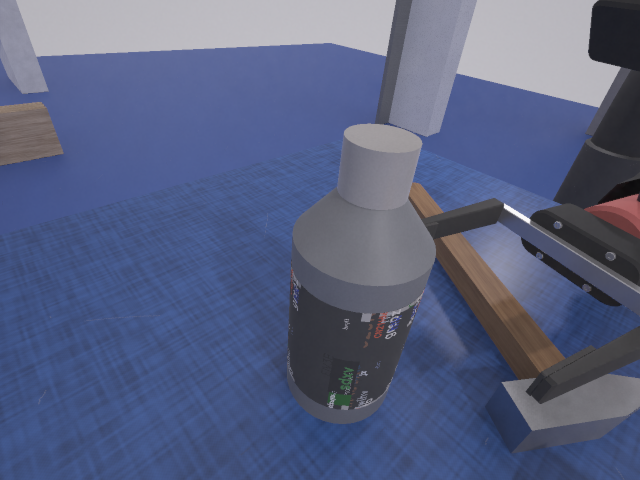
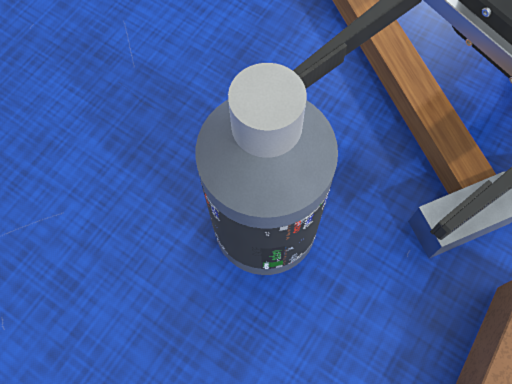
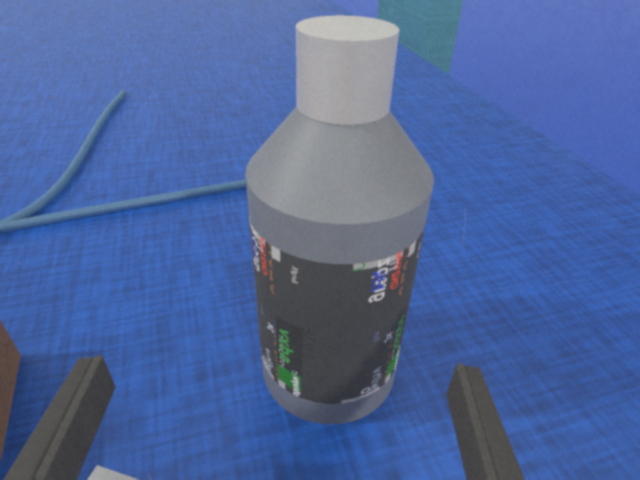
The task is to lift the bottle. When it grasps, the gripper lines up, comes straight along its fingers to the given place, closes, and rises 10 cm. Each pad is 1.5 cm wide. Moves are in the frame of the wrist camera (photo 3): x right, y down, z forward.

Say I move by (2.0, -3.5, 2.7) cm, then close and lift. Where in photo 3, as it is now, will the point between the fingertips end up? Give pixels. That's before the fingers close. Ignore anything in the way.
(342, 256)

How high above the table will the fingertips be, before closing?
7.1 cm

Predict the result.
It's held firmly, and lifts cleanly.
